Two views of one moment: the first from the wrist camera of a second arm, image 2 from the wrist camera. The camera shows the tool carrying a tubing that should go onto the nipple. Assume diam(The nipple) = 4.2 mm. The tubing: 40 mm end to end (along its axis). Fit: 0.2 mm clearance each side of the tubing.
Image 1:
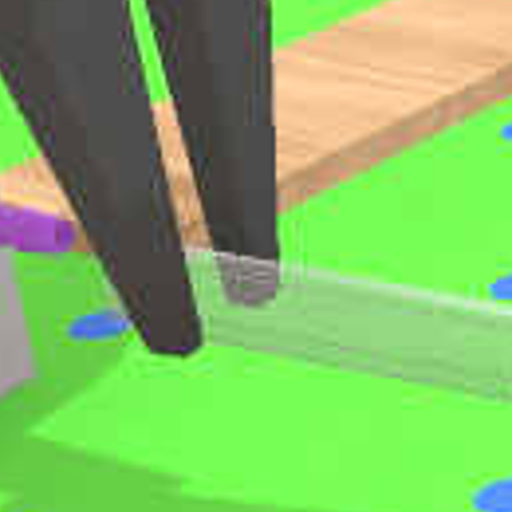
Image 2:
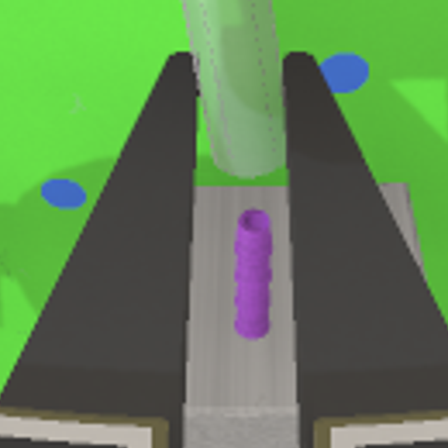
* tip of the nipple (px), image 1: x=62, y=236
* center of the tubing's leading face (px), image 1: x=126, y=280
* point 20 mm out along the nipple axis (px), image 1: x=236, y=267
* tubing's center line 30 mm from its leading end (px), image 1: x=427, y=337
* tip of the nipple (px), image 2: x=254, y=220
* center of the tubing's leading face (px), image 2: x=252, y=153
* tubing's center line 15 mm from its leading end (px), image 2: x=231, y=28
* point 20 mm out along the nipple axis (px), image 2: x=256, y=73
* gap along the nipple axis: 7 mm
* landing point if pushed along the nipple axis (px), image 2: x=252, y=196
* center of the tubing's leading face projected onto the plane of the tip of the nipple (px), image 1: x=70, y=270
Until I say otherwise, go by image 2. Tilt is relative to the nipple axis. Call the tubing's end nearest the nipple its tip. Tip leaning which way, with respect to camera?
Toward the camera.
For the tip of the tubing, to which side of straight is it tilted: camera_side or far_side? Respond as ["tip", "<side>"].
["tip", "camera_side"]
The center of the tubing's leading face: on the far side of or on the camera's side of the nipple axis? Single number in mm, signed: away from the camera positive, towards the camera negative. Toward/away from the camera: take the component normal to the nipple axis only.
3
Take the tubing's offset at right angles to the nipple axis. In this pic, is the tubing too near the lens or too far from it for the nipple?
Too far
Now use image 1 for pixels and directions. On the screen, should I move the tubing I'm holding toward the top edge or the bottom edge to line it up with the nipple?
top
